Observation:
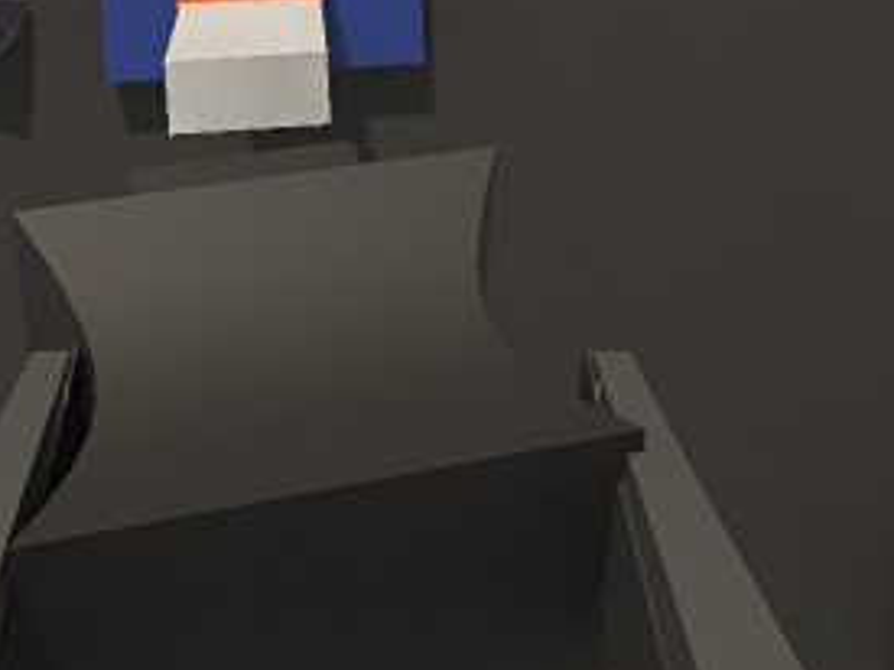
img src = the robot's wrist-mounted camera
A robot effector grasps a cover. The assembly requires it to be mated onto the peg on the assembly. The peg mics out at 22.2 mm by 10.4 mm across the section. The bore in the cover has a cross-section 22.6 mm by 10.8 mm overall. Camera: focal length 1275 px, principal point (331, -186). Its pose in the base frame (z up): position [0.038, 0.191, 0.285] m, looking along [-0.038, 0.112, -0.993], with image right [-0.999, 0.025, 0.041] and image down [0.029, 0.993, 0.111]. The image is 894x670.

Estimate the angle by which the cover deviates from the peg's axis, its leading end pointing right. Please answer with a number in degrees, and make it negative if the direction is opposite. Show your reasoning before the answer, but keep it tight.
Leading end at (243, 204)
50 mm back along its center line: (336, 611)
If it were straight, that would be at (225, 471)
The difference has a component of 123.3 px right
At about 12.56 px/mm, that's 123.3 / 12.56 = 9.8 mm
Its rear end leans asin(9.8 / 50) = 11° that way, so its leading end points left
Answer: -11

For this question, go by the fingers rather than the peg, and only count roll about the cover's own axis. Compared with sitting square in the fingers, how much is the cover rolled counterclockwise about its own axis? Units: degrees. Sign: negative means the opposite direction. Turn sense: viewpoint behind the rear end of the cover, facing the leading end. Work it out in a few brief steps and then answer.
Across its leading end, its midline runs from (128, 220) to (354, 188)
Square in the fingers, that would run from (128, 221) to (354, 187)
So it's rolled about 0°
Answer: 0

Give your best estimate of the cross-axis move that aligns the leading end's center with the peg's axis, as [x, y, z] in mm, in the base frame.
[0.1, -4.0, 0.0]

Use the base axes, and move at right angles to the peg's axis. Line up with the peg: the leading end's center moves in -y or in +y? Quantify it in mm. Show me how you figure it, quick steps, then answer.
Move right ≈ -0.5 mm, along [-0.99, 0.10, 0.00]
Move away from the camera ≈ -4.0 mm, along [0.10, 0.99, 0.00]
y: -0.5 × 0.1 + -4.0 × 0.99 = -4.0 mm
Answer: -y, 4.0 mm

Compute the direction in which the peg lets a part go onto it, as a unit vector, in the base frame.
[0.00, 0.00, -1.00]

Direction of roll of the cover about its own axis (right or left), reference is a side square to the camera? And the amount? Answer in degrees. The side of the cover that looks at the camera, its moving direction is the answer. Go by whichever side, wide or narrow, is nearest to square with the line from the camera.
right, 9°

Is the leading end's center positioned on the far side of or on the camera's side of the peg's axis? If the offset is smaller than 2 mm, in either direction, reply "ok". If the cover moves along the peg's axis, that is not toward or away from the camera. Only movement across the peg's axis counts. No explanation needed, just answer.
far side

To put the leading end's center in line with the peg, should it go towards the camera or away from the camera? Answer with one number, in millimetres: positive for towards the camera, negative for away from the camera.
4.0

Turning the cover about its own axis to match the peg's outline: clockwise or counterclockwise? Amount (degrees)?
counterclockwise, 1°

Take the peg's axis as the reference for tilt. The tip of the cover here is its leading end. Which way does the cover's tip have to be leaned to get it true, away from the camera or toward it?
Away
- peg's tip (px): (247, 92)
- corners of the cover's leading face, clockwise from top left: (125, 168), (355, 137), (353, 237), (132, 270)
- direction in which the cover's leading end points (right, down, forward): [-0.21, -0.39, 0.90]
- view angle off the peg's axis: 19°
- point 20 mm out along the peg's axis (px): (243, 146)
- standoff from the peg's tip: 27.8 mm
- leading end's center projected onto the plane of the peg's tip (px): (249, 120)
